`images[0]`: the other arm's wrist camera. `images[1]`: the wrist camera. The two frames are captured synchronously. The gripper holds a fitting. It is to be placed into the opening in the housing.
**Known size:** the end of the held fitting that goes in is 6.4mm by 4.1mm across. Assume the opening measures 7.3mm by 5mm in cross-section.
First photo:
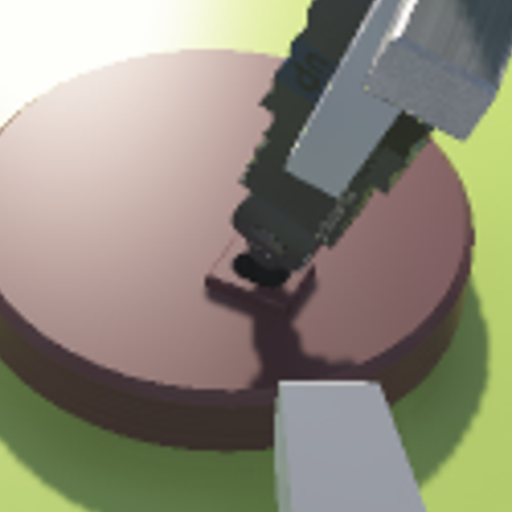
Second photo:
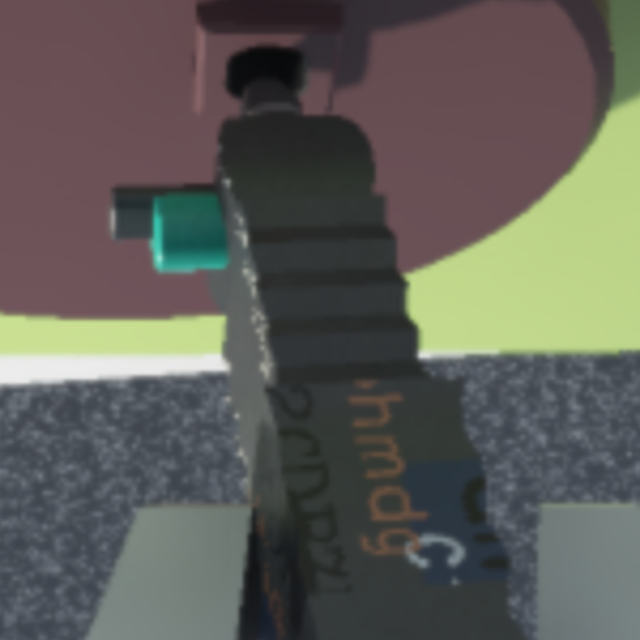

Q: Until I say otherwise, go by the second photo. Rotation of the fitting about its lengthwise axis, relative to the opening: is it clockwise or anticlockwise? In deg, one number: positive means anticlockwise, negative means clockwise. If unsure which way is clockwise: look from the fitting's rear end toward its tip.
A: -4
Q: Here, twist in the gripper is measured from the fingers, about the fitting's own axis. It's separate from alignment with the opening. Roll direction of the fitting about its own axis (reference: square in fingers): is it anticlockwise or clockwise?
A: Clockwise
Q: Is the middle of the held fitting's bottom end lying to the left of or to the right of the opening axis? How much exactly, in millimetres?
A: Left, 0.3 mm
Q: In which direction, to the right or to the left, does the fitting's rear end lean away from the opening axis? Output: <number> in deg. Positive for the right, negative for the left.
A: 7
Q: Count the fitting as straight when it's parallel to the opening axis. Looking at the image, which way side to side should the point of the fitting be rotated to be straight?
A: Right
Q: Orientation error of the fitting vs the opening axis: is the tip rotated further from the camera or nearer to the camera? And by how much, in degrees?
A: Further, 18°
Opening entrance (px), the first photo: (261, 269)
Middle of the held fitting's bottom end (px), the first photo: (264, 256)
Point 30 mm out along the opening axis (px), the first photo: (276, 90)
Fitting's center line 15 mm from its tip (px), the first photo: (301, 195)
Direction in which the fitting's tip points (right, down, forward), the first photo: [-0.22, 0.49, 0.84]
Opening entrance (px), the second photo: (267, 75)
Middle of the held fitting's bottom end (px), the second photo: (263, 103)
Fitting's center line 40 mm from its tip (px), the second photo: (372, 610)
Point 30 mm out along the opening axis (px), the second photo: (283, 516)
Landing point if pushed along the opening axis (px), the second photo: (262, 73)
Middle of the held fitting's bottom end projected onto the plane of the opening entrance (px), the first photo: (263, 268)
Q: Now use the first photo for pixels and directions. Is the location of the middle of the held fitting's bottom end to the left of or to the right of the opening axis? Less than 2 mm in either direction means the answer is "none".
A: none
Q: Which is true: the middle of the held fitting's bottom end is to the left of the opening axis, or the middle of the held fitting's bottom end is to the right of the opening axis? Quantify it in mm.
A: Right, 0.3 mm
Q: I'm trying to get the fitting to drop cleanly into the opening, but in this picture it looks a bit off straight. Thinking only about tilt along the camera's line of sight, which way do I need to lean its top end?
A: Away from the camera
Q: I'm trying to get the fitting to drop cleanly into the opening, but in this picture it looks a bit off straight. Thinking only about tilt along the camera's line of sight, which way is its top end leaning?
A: Toward the camera
